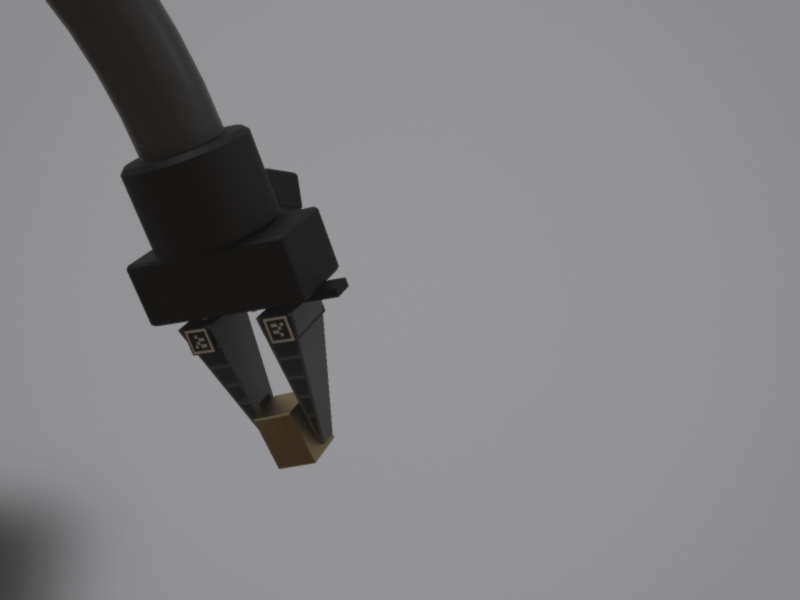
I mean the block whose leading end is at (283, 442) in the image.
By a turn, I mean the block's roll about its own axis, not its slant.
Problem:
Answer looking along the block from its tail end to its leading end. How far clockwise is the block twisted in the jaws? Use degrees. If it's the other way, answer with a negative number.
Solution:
5

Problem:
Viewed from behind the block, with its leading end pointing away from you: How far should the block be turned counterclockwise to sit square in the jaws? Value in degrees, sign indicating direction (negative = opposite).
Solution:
5
